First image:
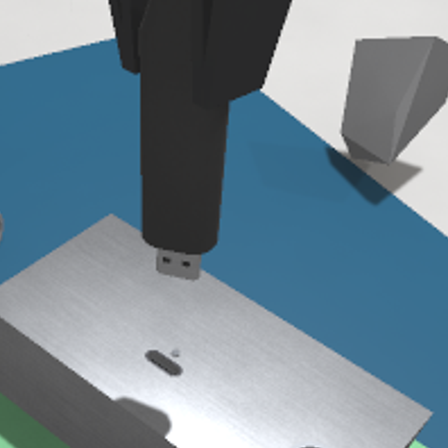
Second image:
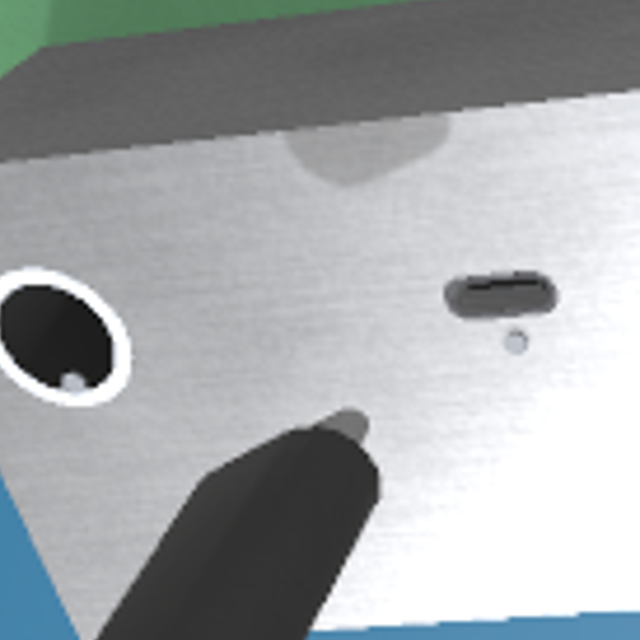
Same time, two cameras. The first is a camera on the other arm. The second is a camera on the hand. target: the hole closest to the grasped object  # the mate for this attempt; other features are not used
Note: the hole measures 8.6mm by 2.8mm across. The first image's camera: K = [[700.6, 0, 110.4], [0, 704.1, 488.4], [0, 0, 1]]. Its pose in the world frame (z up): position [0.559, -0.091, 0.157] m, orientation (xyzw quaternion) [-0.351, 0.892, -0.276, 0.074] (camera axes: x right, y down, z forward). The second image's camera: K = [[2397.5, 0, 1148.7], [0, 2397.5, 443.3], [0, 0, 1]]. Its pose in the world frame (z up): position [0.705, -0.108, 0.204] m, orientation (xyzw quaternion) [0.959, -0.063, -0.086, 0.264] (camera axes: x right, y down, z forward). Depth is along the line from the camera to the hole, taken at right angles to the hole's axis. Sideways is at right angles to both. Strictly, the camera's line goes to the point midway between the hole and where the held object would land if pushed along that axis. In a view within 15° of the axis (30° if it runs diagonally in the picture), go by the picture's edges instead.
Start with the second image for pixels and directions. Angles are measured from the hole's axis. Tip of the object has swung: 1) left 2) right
1

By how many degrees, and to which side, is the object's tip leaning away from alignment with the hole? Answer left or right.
5 degrees, left

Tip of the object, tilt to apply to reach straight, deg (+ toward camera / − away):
6°

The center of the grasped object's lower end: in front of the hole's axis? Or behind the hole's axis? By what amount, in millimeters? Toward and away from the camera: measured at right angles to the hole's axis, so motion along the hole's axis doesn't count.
in front, 0.9 mm

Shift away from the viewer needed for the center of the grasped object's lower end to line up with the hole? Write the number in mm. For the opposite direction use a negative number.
0.9

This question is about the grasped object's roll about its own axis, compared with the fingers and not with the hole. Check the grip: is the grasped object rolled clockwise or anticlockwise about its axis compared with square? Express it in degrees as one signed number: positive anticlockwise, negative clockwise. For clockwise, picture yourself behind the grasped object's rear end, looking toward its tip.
30

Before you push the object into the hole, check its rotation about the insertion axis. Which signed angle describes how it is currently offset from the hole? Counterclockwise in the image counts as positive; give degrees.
+20°

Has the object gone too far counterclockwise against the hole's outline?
Yes
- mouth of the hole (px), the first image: (163, 363)
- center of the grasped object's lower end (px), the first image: (178, 274)
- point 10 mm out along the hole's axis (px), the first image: (169, 329)
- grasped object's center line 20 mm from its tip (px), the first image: (182, 168)
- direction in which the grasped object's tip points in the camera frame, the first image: [0.04, 0.62, 0.78]
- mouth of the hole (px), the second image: (501, 295)
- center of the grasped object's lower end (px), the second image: (319, 439)
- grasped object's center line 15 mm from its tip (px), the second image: (250, 556)
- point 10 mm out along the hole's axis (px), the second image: (453, 356)
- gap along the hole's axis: 27.6 mm
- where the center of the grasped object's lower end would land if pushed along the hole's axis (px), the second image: (467, 259)
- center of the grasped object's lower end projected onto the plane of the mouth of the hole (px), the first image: (160, 375)

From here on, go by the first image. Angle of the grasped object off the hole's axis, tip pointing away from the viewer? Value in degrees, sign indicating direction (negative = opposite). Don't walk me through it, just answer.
-4
